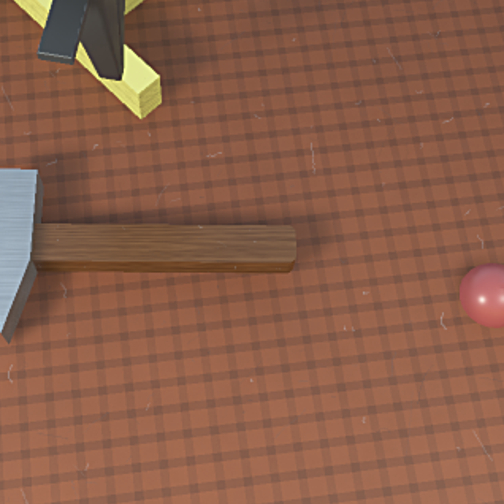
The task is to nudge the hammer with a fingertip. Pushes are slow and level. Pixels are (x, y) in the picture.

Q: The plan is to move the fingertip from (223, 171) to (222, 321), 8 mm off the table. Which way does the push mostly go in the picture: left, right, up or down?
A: down

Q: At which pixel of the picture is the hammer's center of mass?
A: (27, 240)

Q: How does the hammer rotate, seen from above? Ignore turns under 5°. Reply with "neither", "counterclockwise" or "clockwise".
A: clockwise
